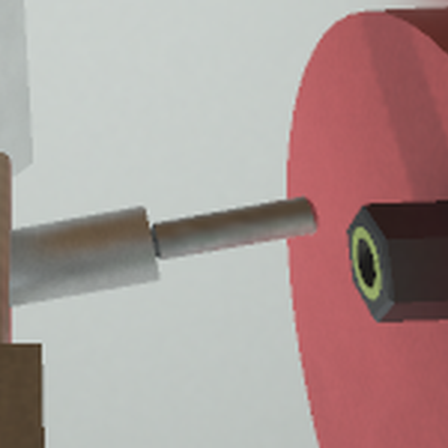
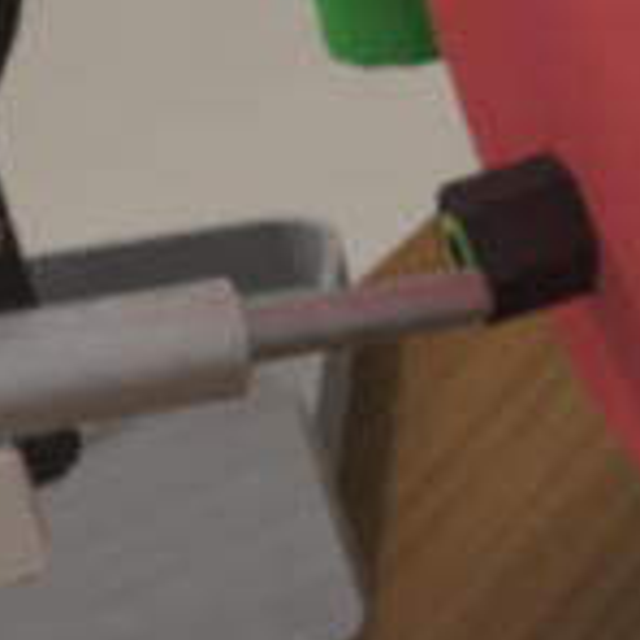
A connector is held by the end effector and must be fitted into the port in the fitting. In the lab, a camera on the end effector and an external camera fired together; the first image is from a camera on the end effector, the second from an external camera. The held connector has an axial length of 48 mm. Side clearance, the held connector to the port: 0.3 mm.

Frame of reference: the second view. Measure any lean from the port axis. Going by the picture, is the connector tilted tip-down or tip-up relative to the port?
tip-down
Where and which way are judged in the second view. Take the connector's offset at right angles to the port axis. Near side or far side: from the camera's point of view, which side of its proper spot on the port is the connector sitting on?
Near side
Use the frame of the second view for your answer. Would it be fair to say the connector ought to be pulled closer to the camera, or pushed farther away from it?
pushed
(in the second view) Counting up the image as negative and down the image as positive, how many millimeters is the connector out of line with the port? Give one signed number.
+3.0 mm
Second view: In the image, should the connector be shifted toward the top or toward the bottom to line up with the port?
Toward the top
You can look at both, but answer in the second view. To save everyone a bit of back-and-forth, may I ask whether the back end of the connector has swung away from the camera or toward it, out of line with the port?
Toward
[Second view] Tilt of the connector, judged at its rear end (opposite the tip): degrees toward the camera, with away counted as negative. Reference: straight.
4°
